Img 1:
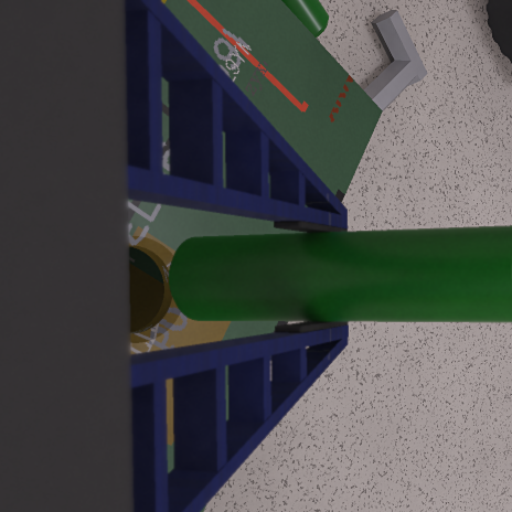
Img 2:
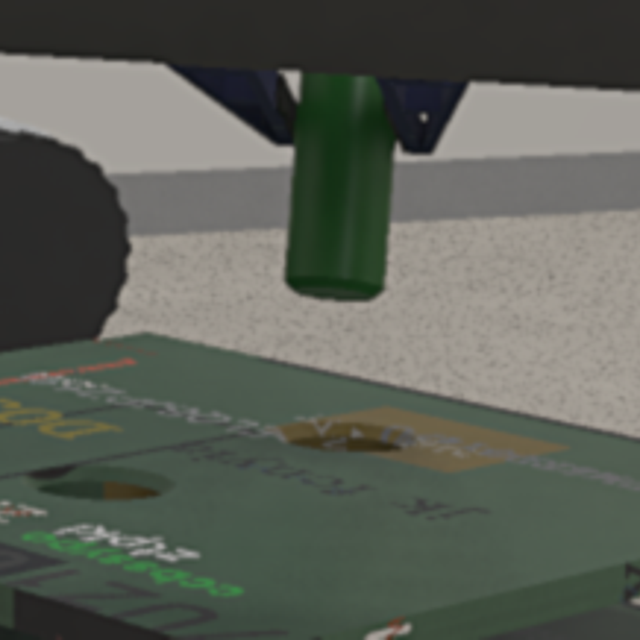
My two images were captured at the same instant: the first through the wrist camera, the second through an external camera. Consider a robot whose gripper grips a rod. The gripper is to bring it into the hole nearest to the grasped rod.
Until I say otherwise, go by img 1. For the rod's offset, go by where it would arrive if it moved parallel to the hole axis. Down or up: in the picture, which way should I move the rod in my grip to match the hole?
down
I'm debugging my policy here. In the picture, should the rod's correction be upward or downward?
Downward
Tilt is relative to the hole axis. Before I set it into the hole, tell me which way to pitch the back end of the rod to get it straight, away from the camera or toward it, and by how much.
Toward the camera by 19°
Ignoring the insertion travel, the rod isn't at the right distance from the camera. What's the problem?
It's too close to the camera.
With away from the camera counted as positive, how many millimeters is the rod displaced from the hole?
-1.4 mm
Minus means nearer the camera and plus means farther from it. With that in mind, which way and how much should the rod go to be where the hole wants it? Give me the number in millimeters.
+1.4 mm
